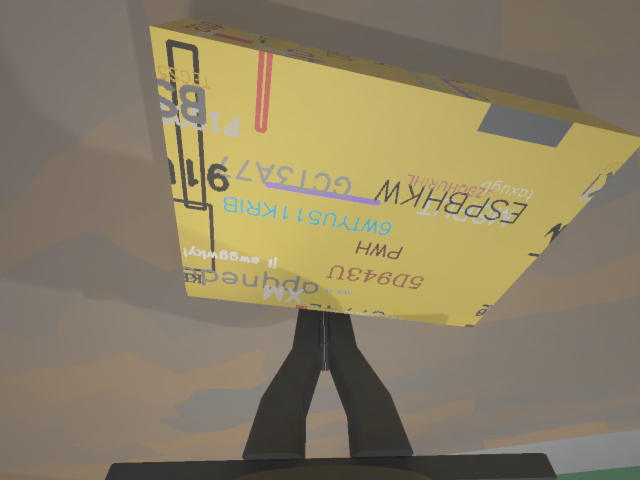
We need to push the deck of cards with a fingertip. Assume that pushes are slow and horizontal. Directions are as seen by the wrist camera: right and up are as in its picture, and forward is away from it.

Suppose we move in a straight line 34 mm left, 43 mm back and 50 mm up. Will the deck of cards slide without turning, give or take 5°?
No
